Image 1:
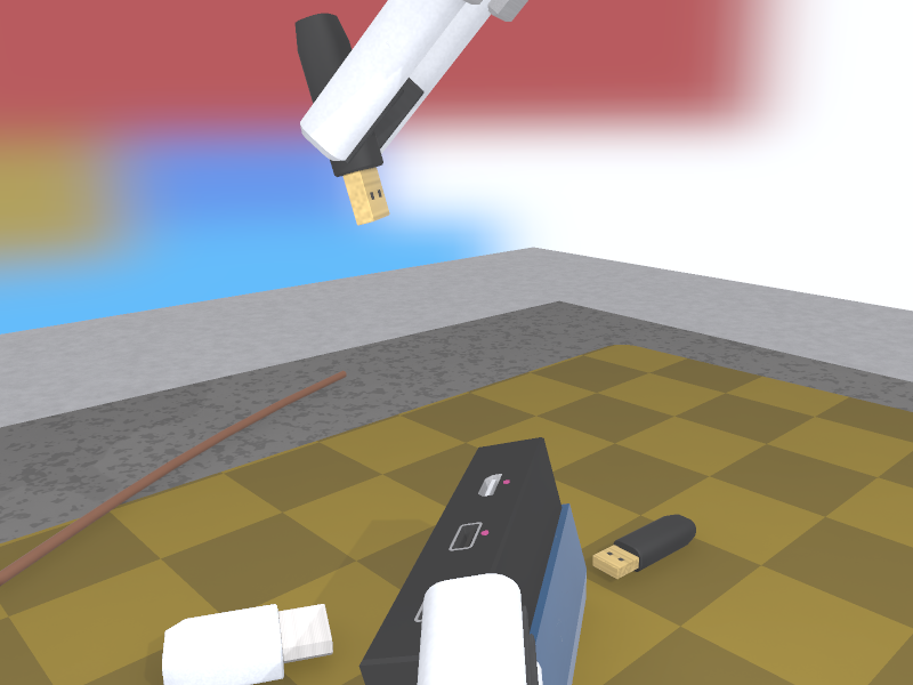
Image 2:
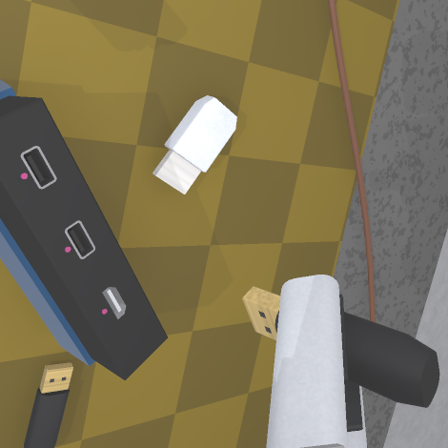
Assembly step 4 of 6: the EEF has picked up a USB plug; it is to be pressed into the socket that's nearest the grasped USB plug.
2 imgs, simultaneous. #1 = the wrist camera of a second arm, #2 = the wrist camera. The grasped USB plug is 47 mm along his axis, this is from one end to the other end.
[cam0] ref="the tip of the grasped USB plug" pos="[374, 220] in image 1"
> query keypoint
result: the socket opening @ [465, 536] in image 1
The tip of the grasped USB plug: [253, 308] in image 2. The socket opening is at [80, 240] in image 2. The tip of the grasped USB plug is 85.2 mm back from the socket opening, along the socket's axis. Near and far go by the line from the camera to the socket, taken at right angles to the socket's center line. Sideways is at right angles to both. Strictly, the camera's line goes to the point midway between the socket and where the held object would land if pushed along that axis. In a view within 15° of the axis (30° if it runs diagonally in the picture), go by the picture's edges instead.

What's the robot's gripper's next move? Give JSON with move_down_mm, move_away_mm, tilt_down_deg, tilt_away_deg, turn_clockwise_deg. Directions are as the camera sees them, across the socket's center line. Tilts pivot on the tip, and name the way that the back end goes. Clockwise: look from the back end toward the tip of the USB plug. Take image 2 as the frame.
{"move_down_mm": 0.0, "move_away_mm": 0.0, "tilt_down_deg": 0, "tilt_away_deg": 0, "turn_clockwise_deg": 0}
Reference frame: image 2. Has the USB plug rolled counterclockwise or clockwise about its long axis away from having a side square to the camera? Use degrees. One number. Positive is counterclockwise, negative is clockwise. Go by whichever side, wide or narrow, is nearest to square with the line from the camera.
-32
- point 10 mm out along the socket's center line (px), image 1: [456, 501]
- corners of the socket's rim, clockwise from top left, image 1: [462, 525], [480, 523], [469, 547], [451, 549]
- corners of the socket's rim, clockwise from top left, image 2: [66, 230], [78, 222], [93, 249], [82, 257]
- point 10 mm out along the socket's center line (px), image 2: [95, 245]
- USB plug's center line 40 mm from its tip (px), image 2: [397, 366]
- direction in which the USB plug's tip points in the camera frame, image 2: [-0.80, -0.10, 0.59]
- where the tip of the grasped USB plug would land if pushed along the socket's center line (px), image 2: [80, 240]
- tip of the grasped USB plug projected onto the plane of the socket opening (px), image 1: [465, 536]
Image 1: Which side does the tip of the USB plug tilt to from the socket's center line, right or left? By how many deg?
0°
